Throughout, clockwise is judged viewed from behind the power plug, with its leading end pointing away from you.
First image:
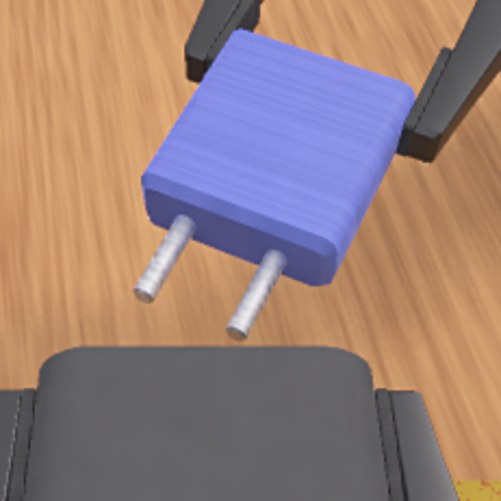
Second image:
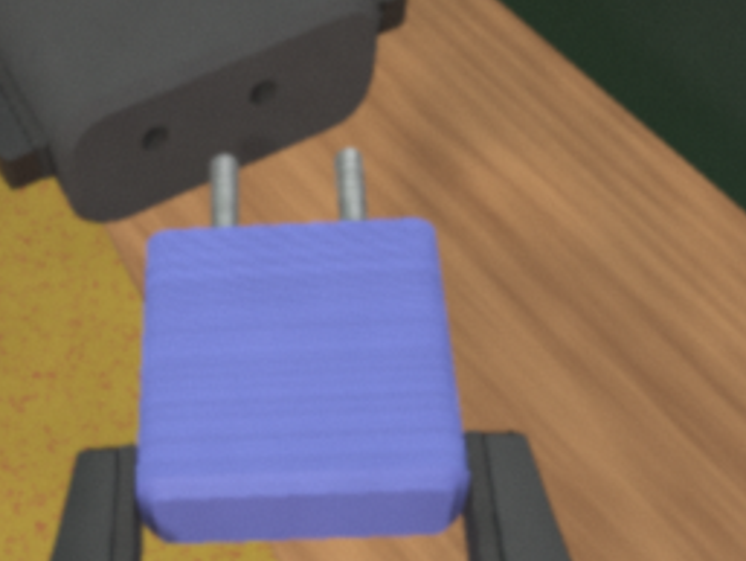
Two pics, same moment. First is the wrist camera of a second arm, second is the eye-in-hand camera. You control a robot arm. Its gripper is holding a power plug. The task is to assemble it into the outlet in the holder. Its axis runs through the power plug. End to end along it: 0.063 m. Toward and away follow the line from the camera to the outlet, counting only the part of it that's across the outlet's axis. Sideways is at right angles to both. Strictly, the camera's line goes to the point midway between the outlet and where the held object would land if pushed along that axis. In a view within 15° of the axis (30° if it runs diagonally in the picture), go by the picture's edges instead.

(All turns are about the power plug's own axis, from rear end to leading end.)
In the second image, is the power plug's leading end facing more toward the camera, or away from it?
away
